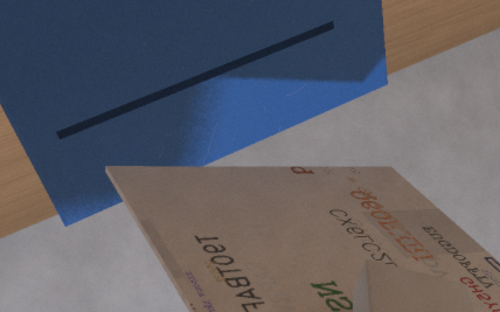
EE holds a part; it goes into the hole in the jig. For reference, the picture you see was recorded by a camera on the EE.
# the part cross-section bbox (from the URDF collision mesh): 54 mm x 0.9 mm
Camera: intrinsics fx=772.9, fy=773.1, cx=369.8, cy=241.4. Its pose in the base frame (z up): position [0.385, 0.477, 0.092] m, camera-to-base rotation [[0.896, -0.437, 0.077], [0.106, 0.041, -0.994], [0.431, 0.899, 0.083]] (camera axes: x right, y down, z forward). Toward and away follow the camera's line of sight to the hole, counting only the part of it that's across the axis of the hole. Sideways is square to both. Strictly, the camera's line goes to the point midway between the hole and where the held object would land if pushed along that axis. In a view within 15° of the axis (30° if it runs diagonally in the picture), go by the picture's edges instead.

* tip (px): (264, 168)
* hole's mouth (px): (204, 76)
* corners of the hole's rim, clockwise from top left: (59, 130), (330, 21), (331, 29), (63, 138)
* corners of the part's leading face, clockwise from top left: (114, 165), (384, 166), (383, 170), (114, 170)
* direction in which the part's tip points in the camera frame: [-0.51, -0.53, 0.67]
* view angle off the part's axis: 39°
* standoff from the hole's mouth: 21.4 mm
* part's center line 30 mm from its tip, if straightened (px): (354, 277)
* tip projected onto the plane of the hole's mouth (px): (213, 107)

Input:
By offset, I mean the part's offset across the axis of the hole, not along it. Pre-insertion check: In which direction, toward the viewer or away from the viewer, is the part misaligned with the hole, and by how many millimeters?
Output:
Away from the viewer, 6.6 mm

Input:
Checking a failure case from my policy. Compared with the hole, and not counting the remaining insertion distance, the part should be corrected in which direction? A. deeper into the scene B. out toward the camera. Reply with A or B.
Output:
B

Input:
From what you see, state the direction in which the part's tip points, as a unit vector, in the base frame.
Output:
[-0.17, -0.74, -0.65]

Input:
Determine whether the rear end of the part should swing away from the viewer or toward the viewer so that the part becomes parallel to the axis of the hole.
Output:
away

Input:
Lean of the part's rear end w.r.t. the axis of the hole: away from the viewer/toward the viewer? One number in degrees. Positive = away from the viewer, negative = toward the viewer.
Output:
-5

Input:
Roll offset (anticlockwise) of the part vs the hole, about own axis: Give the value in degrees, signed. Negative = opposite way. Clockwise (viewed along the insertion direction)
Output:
-27

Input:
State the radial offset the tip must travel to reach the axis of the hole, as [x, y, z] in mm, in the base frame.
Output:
[1.0, 4.9, -4.8]

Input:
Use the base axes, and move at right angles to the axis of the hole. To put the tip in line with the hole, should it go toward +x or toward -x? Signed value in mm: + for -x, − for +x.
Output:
-1.0
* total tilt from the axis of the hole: 5°
